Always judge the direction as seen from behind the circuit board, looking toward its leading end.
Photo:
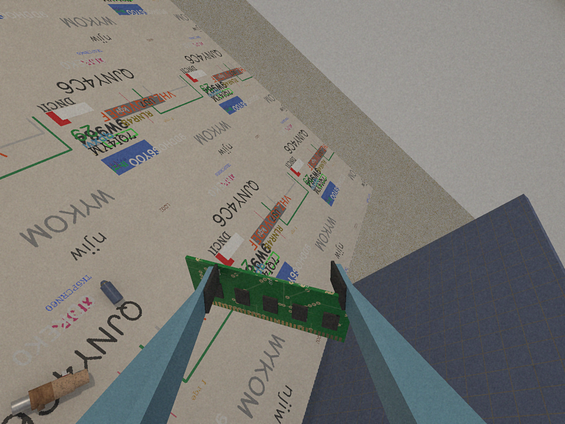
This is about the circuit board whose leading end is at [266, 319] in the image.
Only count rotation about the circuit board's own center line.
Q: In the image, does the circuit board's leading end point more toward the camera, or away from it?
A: away
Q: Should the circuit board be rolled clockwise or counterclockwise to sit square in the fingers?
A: counterclockwise
